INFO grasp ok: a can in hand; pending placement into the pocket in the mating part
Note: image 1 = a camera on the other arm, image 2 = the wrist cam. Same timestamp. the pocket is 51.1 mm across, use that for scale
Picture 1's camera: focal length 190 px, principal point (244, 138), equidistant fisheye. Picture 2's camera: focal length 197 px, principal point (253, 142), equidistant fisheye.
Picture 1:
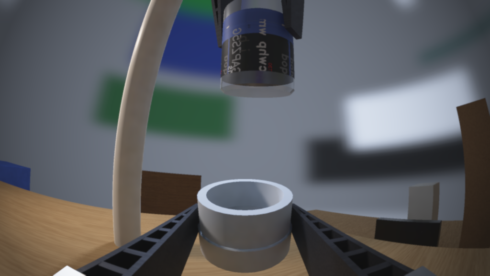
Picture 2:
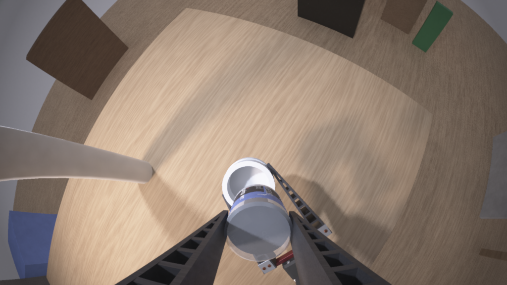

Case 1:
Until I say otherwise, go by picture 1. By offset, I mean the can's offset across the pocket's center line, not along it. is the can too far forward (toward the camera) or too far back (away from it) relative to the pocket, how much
too far forward, 8.9 mm
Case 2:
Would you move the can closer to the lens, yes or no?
No
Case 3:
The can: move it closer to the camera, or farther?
Farther
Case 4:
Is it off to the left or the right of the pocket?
right
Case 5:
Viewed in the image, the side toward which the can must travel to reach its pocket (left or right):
Left
